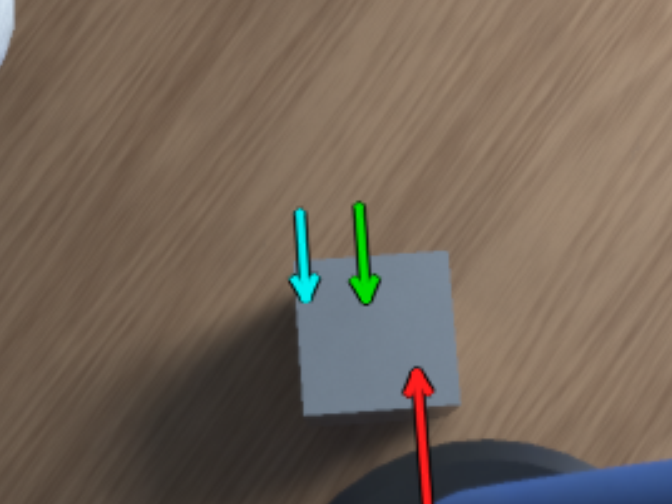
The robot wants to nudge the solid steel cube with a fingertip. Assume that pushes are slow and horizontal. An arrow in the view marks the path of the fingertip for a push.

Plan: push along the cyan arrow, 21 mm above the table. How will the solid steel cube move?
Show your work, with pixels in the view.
The push goes from (299, 212) to (305, 298).
In the view, it goes mostly down.
The center of mass is at (374, 343).
The push's line passes left of the center of mass.
Pushing down, left of the center of mass, turns it counterclockwise.
Answer: It slides, and turns counterclockwise by about 15° (seen from above).
